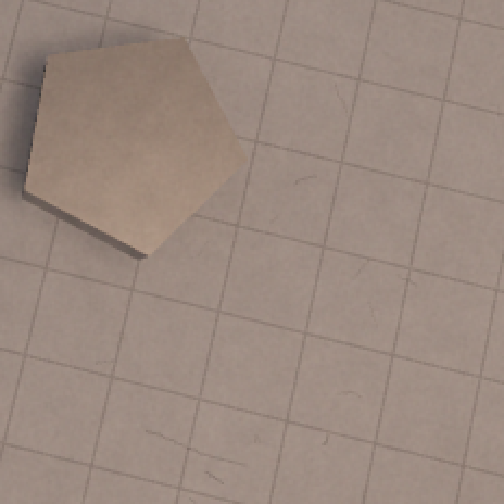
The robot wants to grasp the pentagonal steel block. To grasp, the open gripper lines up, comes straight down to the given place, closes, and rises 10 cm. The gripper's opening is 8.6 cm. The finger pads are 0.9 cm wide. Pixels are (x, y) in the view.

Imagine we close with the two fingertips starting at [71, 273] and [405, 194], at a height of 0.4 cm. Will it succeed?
No.
